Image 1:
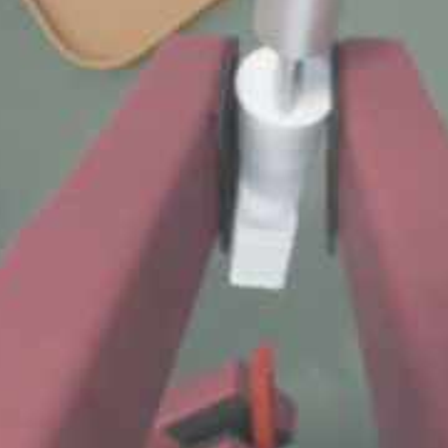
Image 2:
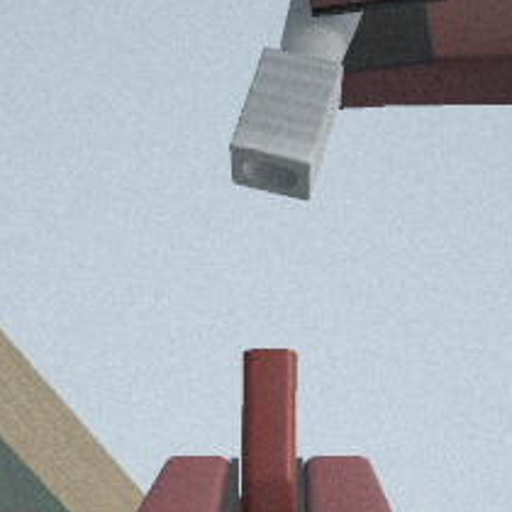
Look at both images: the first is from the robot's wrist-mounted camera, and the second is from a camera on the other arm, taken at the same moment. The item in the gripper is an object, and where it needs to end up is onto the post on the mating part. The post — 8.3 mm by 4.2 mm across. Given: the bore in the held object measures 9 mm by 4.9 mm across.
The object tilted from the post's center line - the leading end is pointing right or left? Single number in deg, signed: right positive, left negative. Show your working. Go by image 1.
Leading end at [259, 253]
50 mm back along its center line: [289, 66]
If it were straight, that would be at [252, 1]
The difference has a component of 34.1 px right
At about 7.39 px/mm, that's 34.1 / 7.39 = 4.6 mm
Its tail end leans asin(4.6 / 50) = 5° that way, so its leading end points left
Answer: -5

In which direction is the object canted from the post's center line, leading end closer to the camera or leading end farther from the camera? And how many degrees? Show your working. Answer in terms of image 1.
If it were straight, the object would be seen about 45° from end-on
It's seen about 29° from end-on
Its tail end leans 45 - 29 = 16° closer to the camera, so its leading end points farther from the camera
Answer: Farther, 16°

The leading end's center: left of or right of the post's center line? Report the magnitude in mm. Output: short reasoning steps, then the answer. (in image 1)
Leading end at [259, 253], post at [262, 360]
Gap along the axis ≈ 29.6 mm
Pushed straight on, it lands at [262, 359]
Its miss has a component of 0.1 px left
Scale that way ≈ 5.06 px/mm
Offset = 0.1 / 5.06 = 0.0 mm
Answer: 0.0 mm

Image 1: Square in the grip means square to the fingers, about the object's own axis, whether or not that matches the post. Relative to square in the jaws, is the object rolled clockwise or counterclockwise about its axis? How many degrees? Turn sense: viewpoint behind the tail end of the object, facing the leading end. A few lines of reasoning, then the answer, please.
Across its leading end, its midline runs from [233, 250] to [284, 255]
Square in the fingers, that would run from [233, 251] to [284, 255]
So it's rolled about 1° clockwise
Answer: Clockwise, 1°

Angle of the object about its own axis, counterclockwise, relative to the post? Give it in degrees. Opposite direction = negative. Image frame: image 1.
0

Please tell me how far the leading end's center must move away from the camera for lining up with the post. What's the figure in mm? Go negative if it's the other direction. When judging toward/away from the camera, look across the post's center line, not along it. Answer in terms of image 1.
-0.2
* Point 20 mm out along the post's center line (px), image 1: [260, 291]
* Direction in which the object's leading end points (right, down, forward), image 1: [-0.11, 0.58, 0.80]
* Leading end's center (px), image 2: [270, 174]
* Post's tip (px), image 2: [269, 354]
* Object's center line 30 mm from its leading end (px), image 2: [319, 25]
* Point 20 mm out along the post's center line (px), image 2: [270, 231]
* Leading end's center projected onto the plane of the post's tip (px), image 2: [268, 353]
